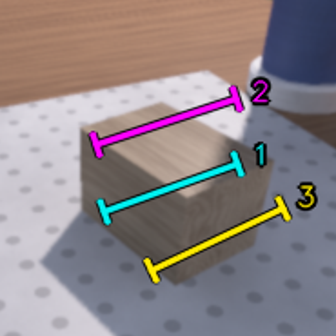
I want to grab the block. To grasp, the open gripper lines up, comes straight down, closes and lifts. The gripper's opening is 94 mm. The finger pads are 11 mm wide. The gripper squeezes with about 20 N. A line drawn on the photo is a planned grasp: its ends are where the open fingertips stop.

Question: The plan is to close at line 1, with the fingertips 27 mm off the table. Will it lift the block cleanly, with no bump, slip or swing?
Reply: Yes
